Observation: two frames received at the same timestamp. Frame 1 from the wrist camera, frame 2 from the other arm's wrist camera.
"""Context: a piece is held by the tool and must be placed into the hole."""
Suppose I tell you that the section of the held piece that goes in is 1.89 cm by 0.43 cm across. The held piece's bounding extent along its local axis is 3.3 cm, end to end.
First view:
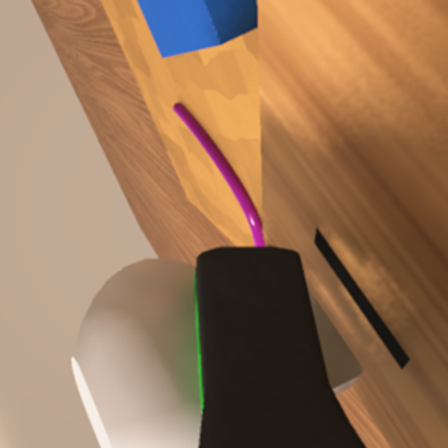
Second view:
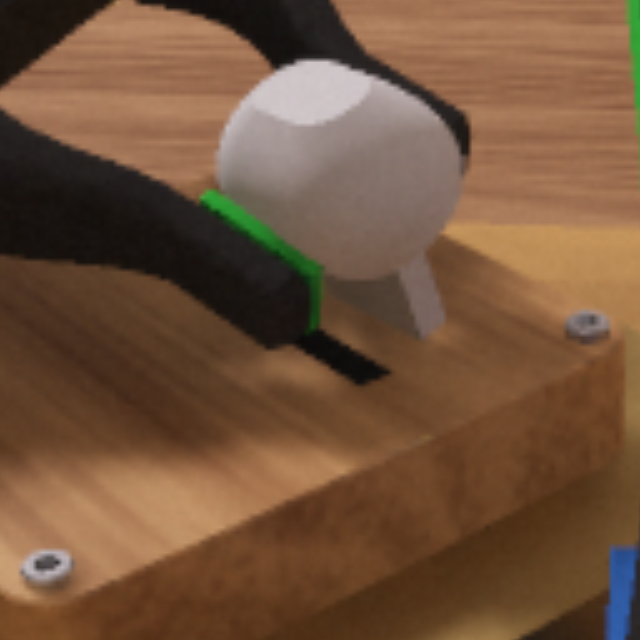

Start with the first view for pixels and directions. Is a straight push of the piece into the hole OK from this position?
Not yet. Swing the piece's back end 3.6 degrees toward the bottom of the picture and 14.8 degrees to the far side, pivoting on its tip. Turn it 2.2 degrees clockwise, as seen from its back end. Move the piece 8.4 mm to the near side. Then guide it straight in.

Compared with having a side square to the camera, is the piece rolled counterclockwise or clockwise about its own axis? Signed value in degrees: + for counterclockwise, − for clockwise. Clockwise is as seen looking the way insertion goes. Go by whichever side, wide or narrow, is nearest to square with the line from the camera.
17.4

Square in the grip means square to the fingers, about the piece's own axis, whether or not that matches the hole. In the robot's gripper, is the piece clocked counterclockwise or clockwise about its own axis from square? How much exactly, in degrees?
9.3 degrees clockwise
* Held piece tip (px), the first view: [320, 318]
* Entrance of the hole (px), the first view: [357, 295]
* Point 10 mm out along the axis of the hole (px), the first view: [288, 332]
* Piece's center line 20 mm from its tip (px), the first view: [192, 375]
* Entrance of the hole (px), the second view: [329, 351]
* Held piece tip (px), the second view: [387, 308]
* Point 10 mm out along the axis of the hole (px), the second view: [323, 280]
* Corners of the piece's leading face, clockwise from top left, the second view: [331, 295], [355, 278], [445, 322], [421, 341]
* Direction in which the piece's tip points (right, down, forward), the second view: [0.23, 0.81, 0.54]
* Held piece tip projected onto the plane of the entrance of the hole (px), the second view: [389, 334]
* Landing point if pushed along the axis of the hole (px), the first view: [343, 306]
